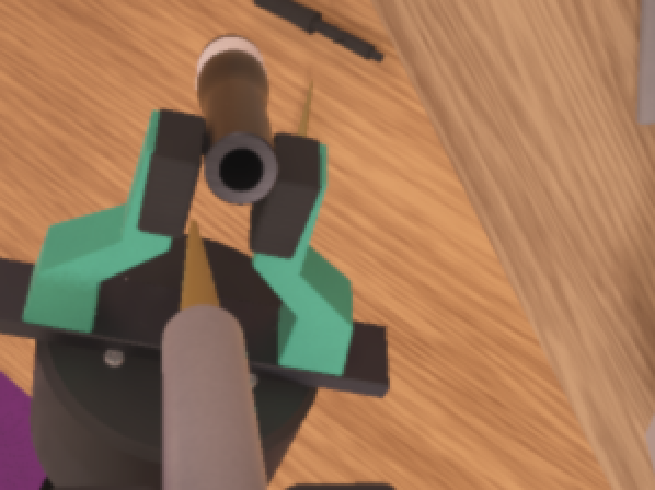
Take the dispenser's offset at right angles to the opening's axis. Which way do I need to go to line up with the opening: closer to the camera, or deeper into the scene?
Closer to the camera.
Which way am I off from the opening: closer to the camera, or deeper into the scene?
Deeper into the scene.
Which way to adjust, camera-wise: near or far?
Near.
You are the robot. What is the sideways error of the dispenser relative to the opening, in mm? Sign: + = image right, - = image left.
-8.9 mm
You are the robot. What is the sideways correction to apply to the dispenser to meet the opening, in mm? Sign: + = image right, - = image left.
+8.9 mm
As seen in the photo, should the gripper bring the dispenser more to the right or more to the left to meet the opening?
It should bring it more to the right.
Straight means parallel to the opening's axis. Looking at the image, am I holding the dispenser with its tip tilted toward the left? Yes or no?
Yes
